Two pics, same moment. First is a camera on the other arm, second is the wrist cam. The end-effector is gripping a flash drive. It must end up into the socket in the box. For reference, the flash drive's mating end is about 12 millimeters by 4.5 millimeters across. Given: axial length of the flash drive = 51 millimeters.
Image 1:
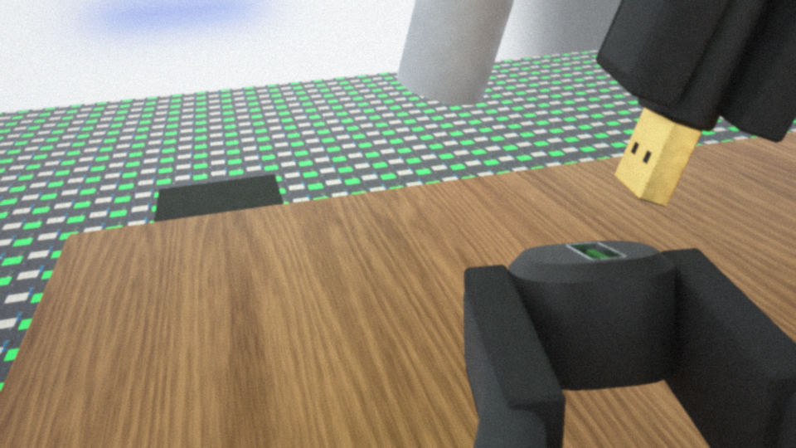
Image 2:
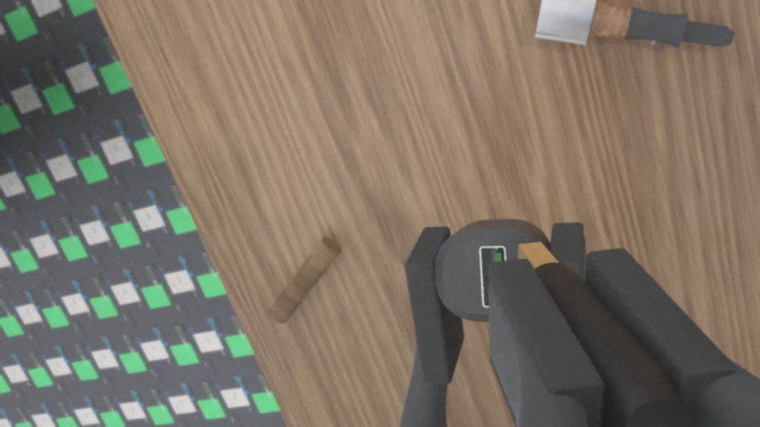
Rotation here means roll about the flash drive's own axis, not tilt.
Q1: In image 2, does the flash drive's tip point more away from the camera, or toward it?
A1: away
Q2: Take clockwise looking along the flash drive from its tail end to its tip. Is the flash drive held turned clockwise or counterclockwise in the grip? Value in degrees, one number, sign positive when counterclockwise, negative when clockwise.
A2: 0
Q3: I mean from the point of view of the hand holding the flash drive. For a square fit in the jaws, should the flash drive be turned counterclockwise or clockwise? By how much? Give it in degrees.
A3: 0°
